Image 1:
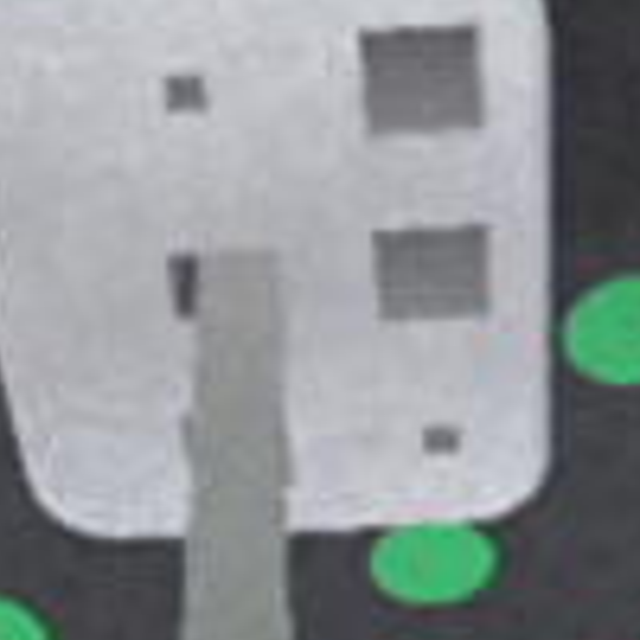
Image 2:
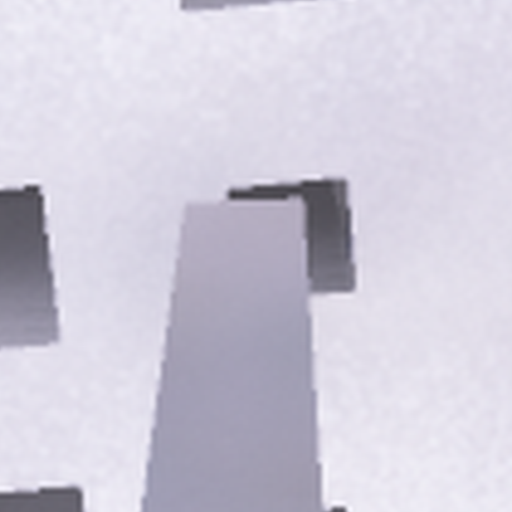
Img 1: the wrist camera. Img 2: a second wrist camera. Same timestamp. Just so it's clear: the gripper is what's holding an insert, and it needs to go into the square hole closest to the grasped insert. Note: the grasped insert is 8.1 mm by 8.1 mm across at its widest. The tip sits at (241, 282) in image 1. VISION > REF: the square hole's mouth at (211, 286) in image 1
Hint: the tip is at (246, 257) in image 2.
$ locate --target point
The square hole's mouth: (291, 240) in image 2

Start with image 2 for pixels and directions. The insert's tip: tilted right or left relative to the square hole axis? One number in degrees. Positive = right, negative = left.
2
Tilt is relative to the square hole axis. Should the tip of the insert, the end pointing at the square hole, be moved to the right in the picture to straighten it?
No
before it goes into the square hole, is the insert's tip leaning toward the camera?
no
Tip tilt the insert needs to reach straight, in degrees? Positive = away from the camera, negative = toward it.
-3°
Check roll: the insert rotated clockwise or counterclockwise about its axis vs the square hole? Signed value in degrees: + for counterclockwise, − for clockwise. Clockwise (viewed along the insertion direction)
-3
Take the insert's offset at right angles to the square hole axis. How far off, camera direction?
0.6 mm too far from the camera.
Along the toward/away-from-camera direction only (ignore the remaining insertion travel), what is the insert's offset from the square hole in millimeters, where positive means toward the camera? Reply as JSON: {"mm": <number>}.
{"mm": -0.6}
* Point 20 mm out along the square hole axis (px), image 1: (197, 416)
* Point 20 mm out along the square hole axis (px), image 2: (307, 342)
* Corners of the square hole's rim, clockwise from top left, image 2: (225, 189), (347, 176), (357, 291), (237, 303)
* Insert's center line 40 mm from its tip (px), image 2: (239, 462)
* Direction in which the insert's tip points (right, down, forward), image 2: [0.04, -0.26, 0.96]
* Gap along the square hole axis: 0.5 mm
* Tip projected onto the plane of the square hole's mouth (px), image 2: (246, 254)
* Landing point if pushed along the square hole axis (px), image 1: (242, 279)
